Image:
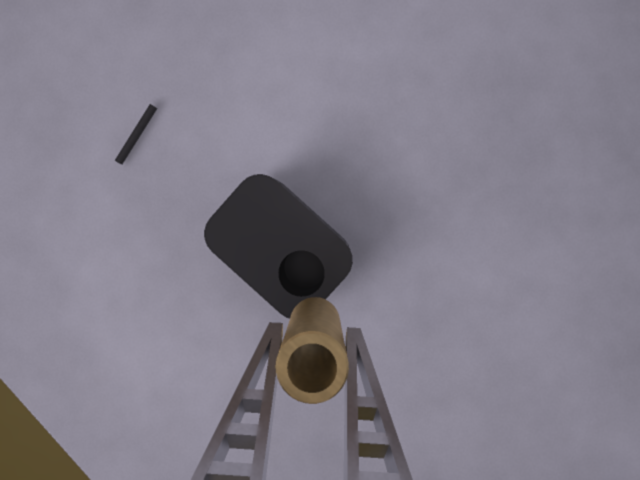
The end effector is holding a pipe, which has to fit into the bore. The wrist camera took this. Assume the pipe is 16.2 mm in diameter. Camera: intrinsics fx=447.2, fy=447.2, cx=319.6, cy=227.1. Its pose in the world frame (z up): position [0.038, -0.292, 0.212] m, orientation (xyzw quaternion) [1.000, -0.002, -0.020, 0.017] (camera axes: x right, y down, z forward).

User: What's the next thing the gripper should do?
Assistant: Swing the pipe's back end 2 degrees left, pivoting on its leading end. Move the pipe 8.0 mm left and 9.6 mm up in the image. Then slide it straight in.
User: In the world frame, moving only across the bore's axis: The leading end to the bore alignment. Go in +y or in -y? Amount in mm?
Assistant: +y, 9.7 mm
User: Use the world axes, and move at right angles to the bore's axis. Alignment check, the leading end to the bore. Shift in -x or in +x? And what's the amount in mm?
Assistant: -x, 8.0 mm
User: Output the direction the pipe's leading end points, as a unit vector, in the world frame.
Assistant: [-0.04, -0.03, -1.00]
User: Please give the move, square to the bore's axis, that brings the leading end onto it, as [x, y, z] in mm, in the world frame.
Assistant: [-8.0, 9.7, 0.0]
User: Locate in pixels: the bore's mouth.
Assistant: (301, 273)
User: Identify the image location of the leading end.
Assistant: (315, 322)
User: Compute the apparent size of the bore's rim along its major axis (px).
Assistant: 47 px
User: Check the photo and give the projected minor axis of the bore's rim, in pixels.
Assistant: 46 px
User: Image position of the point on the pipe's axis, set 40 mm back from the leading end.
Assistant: (312, 359)
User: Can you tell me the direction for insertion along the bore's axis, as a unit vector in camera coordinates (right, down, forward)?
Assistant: [0.04, -0.04, 1.00]
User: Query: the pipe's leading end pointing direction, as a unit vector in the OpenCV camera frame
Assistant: [0.00, -0.01, 1.00]
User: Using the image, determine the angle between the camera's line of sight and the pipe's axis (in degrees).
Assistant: 12 degrees
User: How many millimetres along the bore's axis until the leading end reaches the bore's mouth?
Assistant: Unclear from nearly end-on: roughly 41 to 61 mm. A look from the side would help.
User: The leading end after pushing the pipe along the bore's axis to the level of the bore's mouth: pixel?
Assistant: (320, 296)
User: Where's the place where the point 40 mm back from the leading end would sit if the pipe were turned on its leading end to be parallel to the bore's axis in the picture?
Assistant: (306, 364)
